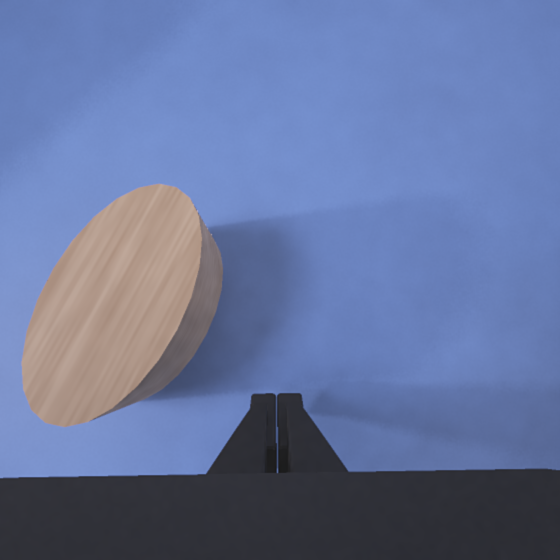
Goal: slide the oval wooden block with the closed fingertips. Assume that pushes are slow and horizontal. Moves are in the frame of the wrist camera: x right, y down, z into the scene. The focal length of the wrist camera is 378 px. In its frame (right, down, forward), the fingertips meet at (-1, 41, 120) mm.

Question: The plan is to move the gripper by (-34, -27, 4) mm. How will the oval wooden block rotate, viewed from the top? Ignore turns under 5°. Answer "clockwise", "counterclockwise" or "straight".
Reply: straight

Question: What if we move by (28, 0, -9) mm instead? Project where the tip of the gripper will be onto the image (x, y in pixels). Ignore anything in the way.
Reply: (372, 417)
